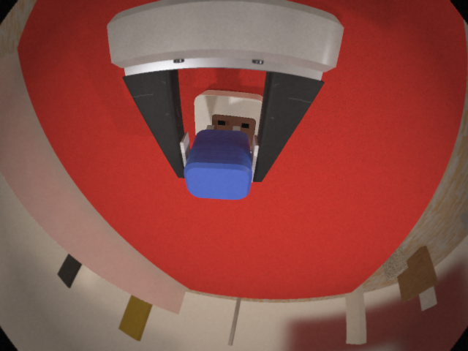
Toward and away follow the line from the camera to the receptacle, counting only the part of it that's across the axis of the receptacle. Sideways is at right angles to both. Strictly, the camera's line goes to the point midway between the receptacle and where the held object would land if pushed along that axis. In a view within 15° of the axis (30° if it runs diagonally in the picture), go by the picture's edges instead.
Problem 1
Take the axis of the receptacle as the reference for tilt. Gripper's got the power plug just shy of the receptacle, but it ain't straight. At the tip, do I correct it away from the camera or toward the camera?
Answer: Away

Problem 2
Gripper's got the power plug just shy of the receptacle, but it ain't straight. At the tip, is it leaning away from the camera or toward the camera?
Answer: Toward

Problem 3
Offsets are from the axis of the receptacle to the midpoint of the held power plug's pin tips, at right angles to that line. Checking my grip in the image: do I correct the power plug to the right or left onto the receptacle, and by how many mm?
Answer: Right, 6.4 mm

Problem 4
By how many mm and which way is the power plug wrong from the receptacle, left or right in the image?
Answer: 6.4 mm left

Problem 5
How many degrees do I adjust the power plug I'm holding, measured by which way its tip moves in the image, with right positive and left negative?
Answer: 10°

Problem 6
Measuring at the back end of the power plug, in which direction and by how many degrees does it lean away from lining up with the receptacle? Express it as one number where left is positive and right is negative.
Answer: -10°
